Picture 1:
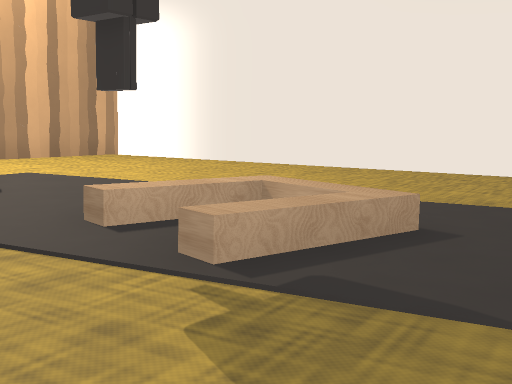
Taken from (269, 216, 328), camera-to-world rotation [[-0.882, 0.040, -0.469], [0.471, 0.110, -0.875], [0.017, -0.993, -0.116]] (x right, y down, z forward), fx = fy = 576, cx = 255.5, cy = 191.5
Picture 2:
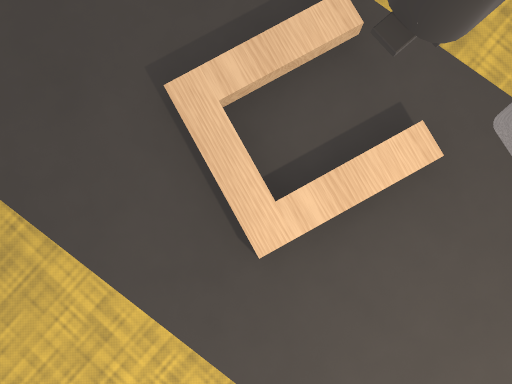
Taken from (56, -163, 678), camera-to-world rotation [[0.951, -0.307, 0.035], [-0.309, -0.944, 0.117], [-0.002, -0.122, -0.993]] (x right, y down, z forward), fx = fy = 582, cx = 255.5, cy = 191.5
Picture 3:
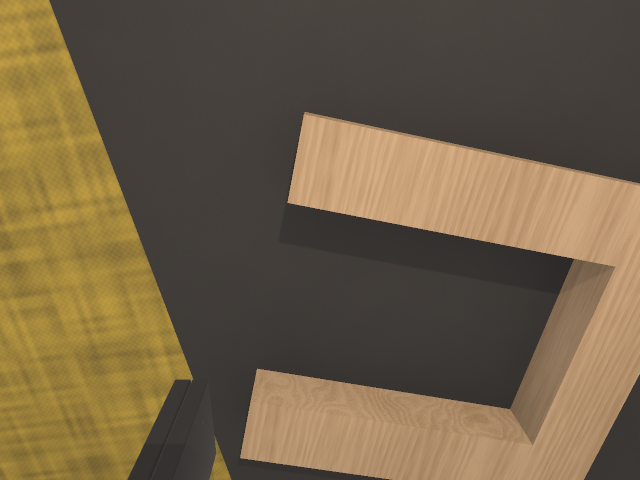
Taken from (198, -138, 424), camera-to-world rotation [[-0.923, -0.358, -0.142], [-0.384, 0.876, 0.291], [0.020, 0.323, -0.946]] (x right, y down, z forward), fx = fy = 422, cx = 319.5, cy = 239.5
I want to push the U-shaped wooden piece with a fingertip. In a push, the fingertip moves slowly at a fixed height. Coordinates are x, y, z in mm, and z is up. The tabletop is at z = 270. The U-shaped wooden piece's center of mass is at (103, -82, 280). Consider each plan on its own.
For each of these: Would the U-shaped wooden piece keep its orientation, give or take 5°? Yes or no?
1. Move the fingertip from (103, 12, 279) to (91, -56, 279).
No
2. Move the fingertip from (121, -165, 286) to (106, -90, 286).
Yes
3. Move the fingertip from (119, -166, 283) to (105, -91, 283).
Yes
